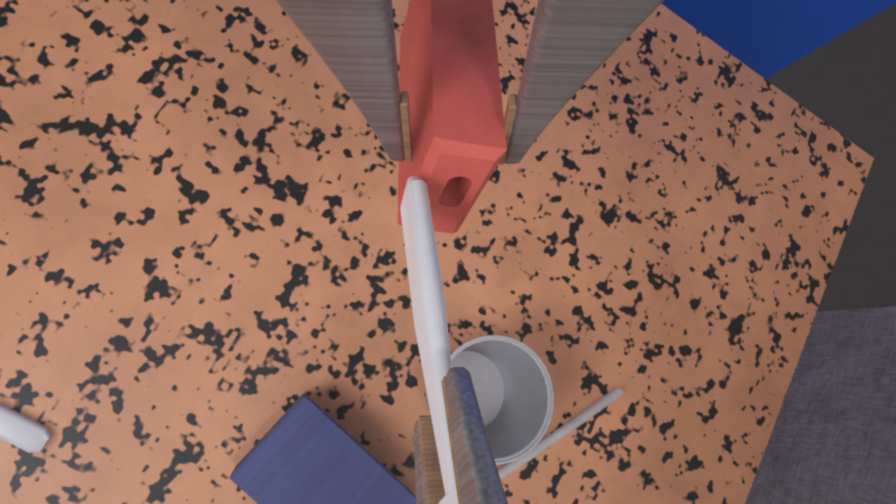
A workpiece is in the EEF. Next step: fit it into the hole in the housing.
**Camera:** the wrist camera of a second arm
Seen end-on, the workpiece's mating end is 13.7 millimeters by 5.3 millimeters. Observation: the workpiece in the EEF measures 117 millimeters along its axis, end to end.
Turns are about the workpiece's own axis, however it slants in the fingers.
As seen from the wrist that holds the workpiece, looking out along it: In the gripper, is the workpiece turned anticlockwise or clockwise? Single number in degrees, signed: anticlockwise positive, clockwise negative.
2
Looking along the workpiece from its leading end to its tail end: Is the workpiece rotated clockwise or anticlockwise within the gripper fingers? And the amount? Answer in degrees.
clockwise, 2 deg
